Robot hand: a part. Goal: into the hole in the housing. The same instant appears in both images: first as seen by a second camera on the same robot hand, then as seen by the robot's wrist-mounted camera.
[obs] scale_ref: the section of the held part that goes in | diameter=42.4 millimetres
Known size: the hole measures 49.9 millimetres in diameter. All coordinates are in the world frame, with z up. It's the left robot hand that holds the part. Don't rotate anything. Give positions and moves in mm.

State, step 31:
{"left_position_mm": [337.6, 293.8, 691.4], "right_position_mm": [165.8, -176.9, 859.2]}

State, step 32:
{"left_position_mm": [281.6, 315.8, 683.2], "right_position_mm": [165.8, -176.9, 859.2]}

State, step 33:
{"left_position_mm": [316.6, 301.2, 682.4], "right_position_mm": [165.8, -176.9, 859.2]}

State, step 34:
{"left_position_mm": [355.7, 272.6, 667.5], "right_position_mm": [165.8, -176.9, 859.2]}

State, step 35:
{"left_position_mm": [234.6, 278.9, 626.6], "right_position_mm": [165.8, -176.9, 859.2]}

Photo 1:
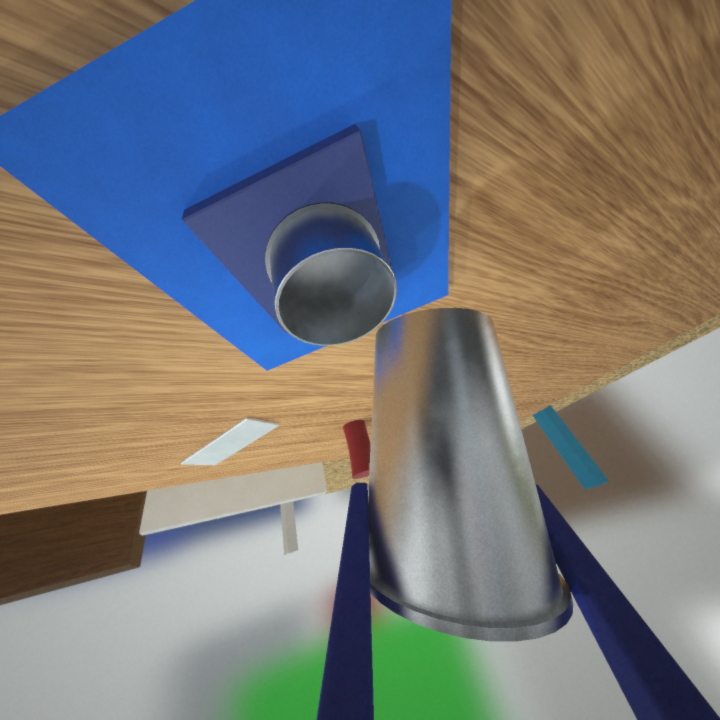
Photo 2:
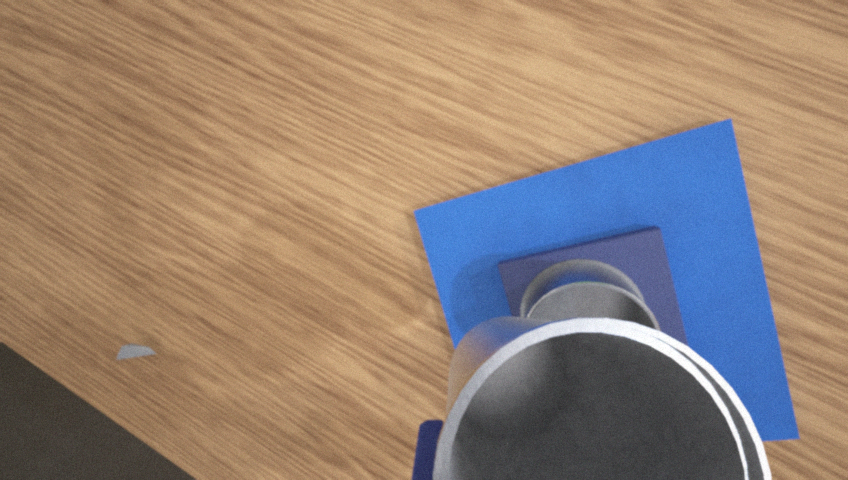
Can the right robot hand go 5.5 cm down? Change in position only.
[0.0, 0.0, -55.0]

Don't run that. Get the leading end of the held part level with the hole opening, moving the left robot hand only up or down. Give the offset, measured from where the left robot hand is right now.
[0.0, 0.0, -27.9]
